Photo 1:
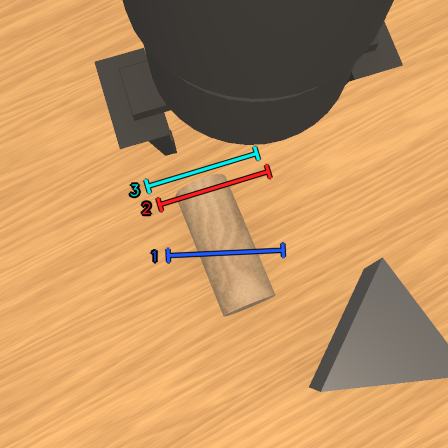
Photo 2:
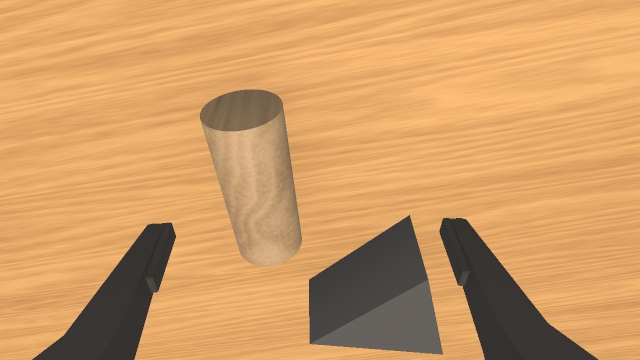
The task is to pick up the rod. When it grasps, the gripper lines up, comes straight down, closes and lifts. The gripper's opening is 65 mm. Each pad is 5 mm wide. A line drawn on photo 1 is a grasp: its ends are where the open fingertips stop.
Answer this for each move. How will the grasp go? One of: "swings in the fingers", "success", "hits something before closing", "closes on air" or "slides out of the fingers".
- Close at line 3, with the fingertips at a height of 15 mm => closes on air
